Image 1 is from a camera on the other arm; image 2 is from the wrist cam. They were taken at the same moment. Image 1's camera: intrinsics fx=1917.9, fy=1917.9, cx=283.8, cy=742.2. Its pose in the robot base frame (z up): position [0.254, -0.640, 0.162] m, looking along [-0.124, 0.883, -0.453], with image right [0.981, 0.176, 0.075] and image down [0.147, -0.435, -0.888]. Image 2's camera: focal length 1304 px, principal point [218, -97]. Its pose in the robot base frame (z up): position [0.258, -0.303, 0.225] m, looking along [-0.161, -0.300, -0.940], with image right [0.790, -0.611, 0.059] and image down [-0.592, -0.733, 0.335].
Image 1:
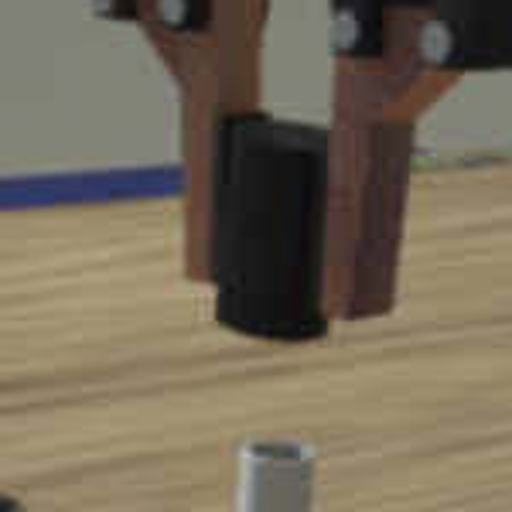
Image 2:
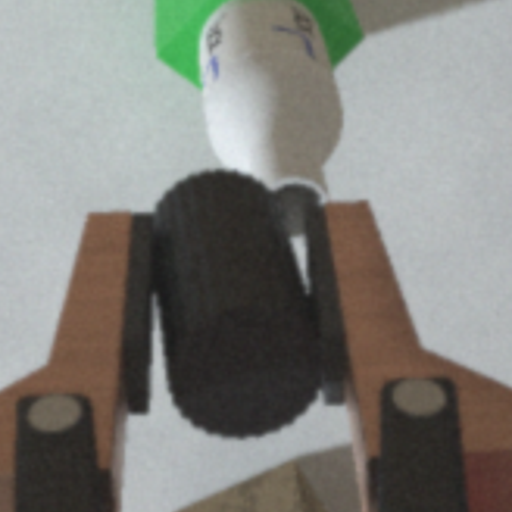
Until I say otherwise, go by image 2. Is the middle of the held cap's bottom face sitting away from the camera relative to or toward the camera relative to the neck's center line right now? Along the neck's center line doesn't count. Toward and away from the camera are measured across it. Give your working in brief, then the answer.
Image 2: leading end at [216, 228], neck at [293, 210]
Image 1: leading end at [271, 323], neck at [279, 450]
Let g be the gap along the axis, d the offset away from image 2's camera, and s the offset to the right in image 2
s ≈ -9.9 mm
In image 2 it looks 0.2 mm out along the axis: 0.55 g + 0.83 d + 0.04 s = 0.2
In image 1 it looks 17.6 mm out along the axis: 0.95 g - 0.25 d - 0.2 s = 17.6
Solving: g = 14.2 mm, d = -8.7 mm
=> toward
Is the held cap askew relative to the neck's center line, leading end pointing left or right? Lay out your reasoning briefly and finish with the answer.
Leading end at [216, 228]
20 mm back along its center line: [239, 335]
If it were straight, that would be at [227, 337]
The difference has a component of 12.4 px right
At about 9.56 px/mm, that's 12.4 / 9.56 = 1.3 mm
Its back end leans asin(1.3 / 20) = 4° that way, so its leading end points left
=> left
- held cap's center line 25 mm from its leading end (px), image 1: [294, 142]
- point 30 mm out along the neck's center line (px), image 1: [296, 231]
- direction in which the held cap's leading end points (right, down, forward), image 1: [-0.12, 0.86, 0.49]
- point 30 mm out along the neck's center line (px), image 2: [324, 362]
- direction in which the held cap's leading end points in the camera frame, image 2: [-0.12, -0.33, 0.94]
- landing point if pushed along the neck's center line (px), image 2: [209, 165]
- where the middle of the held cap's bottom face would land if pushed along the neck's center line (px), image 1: [264, 421]
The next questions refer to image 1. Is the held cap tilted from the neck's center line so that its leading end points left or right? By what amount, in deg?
left, 3°
